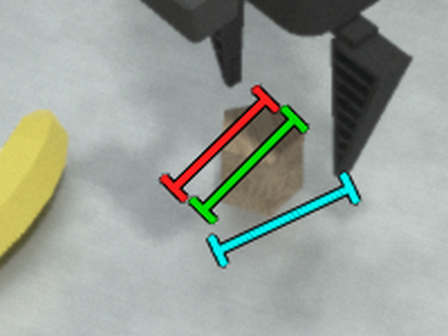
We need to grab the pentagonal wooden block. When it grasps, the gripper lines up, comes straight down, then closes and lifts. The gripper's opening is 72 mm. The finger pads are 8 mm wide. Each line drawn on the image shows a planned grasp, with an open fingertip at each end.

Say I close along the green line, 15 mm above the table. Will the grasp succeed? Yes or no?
Yes
